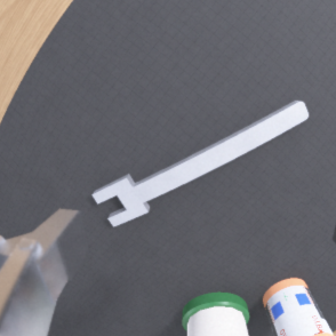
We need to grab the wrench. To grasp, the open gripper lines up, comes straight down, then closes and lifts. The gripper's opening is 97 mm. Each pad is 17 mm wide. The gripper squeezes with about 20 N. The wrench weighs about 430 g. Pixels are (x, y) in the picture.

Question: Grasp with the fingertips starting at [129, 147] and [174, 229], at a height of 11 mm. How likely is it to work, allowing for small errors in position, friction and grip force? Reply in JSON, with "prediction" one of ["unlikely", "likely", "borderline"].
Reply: {"prediction": "borderline"}
